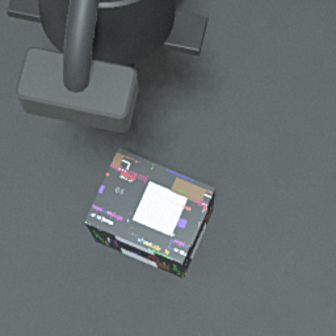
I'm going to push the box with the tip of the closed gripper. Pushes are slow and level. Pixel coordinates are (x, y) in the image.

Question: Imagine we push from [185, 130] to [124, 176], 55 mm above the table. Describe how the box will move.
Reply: It slides, and turns counterclockwise by about 20° (seen from above).
